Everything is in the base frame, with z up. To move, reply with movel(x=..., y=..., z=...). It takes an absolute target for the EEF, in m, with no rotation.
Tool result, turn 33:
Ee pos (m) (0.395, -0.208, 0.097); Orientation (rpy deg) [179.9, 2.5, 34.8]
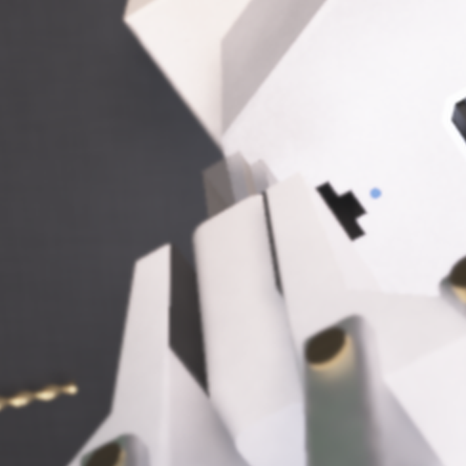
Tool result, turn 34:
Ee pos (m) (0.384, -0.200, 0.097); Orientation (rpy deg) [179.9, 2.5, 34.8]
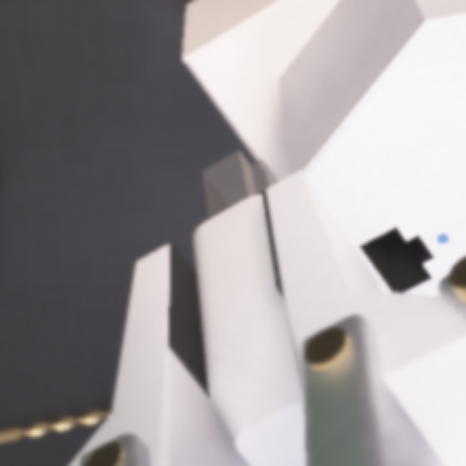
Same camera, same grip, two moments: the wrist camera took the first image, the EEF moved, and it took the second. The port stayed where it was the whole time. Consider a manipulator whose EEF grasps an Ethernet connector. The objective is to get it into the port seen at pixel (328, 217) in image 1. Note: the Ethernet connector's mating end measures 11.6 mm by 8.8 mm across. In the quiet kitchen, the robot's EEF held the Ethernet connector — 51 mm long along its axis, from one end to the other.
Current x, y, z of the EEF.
(0.384, -0.200, 0.097)
